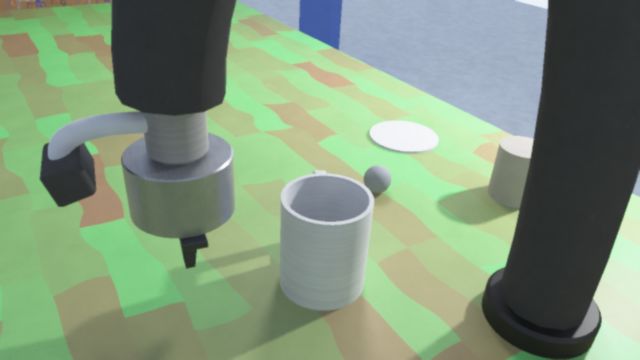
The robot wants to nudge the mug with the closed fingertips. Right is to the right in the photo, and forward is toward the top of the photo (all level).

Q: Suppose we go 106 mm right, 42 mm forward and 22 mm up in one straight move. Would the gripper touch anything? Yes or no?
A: Yes
